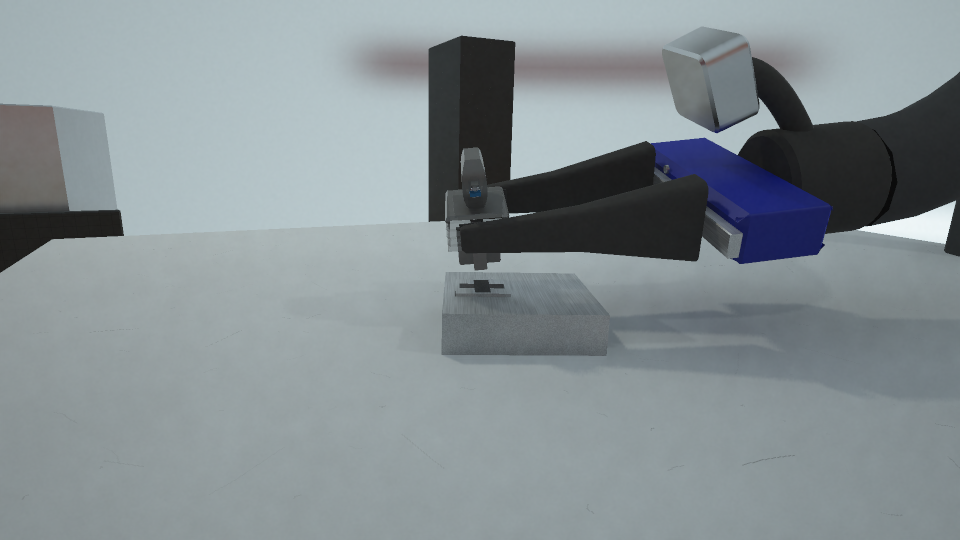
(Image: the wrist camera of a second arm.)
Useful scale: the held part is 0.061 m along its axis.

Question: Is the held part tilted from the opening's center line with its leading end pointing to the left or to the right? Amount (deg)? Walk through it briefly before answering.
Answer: Leading end at (479, 260)
50 mm back along its center line: (473, 174)
If it were straight, that would be at (482, 169)
The difference has a component of 8.5 px to the left
At about 1.92 px/mm, that's 8.5 / 1.92 = 4.4 mm
Its top leans asin(4.4 / 50) = 5° that way, so its leading end points to the right
Final answer: right, 5 degrees
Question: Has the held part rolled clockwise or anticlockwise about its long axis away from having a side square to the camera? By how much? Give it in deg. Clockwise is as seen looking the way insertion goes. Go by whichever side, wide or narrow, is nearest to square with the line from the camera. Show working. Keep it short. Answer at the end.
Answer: Across its leading end, its midline runs from (460, 262) to (499, 258)
Square to the camera, that would run from (460, 262) to (499, 259)
So it's rolled about 1° anticlockwise
Final answer: anticlockwise, 1 degree
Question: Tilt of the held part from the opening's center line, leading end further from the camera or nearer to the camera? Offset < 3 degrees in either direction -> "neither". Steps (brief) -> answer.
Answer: If it were straight, the held part would be seen about 77° from end-on
It's seen about 62° from end-on
Its top leans 77 - 62 = 15° nearer to the camera, so its leading end points further from the camera
Final answer: further
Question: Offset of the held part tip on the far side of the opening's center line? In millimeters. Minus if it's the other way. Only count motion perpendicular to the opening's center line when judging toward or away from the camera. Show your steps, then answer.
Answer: Leading end at (479, 260), opening at (481, 285)
Gap along the axis ≈ 11.1 mm
Pushed straight in, it lands at (479, 279)
Its miss has a component of 6.1 px further from the camera
Scale that way ≈ 0.49 px/mm
Offset = 6.1 / 0.49 = 12.4 mm
Final answer: +12.4
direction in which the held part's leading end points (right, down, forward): [0.07, 0.87, 0.49]
